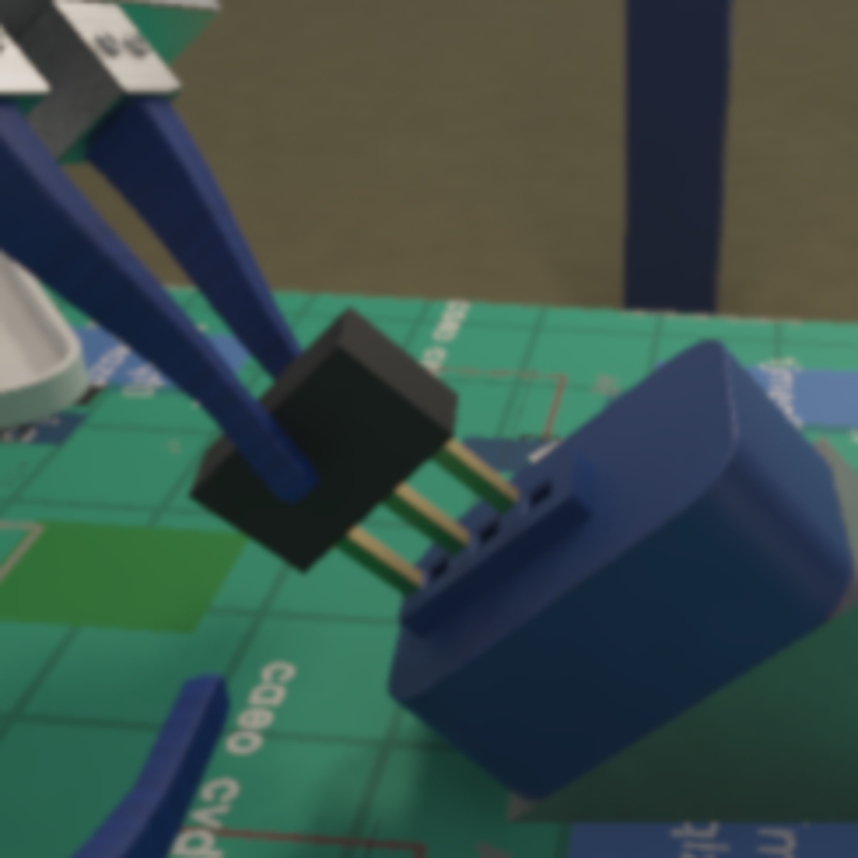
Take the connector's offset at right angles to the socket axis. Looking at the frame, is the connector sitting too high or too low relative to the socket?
Too low

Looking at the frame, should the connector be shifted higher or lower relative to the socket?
Higher

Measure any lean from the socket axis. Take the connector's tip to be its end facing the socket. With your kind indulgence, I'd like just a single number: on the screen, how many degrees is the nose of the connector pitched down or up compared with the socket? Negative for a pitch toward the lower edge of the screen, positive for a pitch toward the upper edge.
+5°
